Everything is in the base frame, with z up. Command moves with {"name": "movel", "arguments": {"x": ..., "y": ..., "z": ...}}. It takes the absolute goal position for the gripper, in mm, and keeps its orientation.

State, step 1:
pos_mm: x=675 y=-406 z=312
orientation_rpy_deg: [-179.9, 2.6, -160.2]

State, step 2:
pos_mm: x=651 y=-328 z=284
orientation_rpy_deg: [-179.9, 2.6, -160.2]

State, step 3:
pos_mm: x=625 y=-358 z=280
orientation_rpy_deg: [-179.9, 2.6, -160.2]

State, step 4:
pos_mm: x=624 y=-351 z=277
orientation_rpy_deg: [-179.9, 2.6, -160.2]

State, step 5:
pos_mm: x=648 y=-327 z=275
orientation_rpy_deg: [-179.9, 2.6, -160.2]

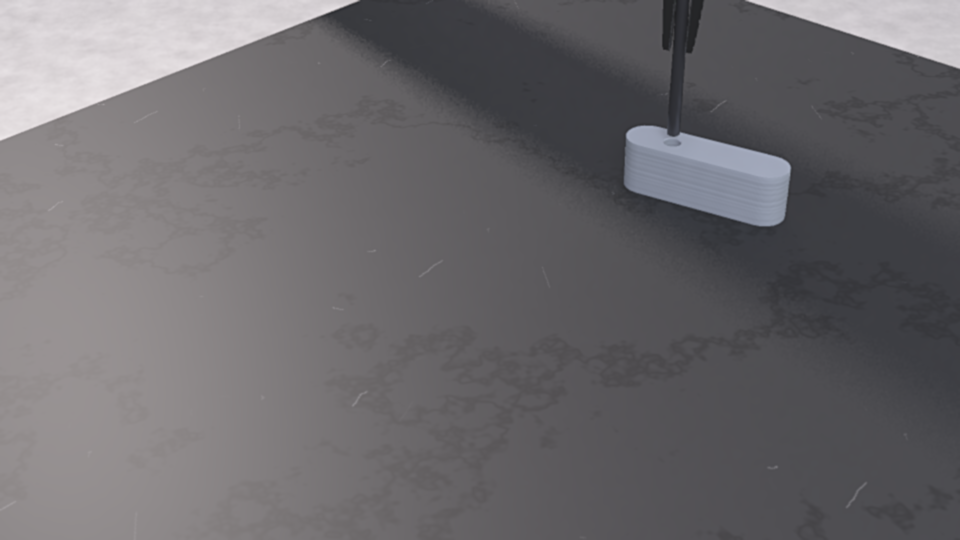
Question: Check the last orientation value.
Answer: [-179.9, 2.6, -160.2]

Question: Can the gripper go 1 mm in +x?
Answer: {"name": "movel", "arguments": {"x": 649, "y": -327, "z": 275}}

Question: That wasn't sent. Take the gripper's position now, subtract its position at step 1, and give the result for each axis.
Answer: x=-27 y=79 z=-37

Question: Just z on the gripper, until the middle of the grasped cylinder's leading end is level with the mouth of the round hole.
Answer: {"name": "movel", "arguments": {"x": 648, "y": -327, "z": 272}}
